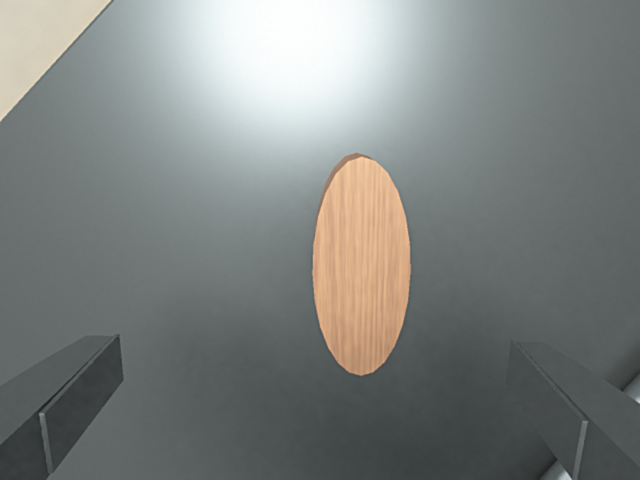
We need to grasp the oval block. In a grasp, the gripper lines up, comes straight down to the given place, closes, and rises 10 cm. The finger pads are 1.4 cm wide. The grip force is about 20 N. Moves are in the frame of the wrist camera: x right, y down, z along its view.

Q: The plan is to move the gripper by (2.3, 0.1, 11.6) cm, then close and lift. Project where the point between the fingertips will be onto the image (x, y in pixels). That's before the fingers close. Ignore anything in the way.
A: (361, 305)

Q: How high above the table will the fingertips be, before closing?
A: 1.5 cm

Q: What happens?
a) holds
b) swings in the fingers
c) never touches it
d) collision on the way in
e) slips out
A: a
